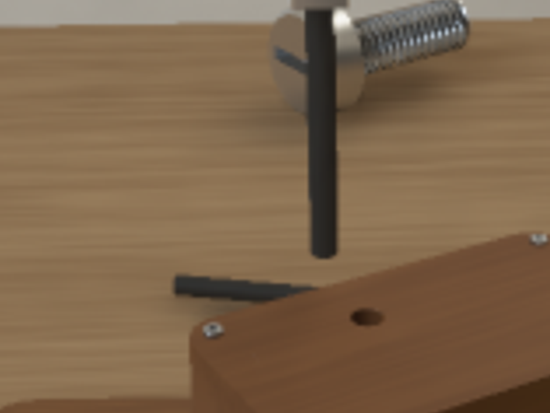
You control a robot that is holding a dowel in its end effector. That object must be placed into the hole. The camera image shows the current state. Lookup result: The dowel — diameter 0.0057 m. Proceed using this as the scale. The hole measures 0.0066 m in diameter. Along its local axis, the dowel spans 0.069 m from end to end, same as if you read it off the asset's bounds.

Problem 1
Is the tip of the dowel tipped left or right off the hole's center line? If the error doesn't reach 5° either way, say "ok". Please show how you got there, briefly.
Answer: Tip at [324, 253]
50 mm back along its center line: [320, 22]
If it were straight, that would be at [330, 22]
The difference has a component of 10.4 px left
At about 5.27 px/mm, that's 10.4 / 5.27 = 2.0 mm
Its top leans asin(2.0 / 50) = 2° that way, so its tip points right
=> ok
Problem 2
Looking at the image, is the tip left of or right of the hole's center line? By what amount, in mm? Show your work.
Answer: Tip at [324, 253], hole at [367, 317]
Gap along the axis ≈ 6.4 mm
Pushed straight in, it lands at [323, 280]
Its miss has a component of 44.8 px left
Scale that way ≈ 4.98 px/mm
Offset = 44.8 / 4.98 = 9.0 mm
=> left, 9.0 mm
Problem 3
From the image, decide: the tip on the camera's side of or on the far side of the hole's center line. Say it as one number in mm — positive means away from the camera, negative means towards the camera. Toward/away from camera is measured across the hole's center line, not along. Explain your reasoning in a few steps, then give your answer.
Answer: Tip at [324, 253], hole at [367, 317]
Gap along the axis ≈ 6.4 mm
Pushed straight in, it lands at [323, 280]
Its miss has a component of 35.3 px away from the camera
Scale that way ≈ 2.51 px/mm
Offset = 35.3 / 2.51 = 14.1 mm
=> 14.1
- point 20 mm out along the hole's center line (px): [371, 227]
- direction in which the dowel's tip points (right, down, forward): [0.02, 0.89, 0.45]
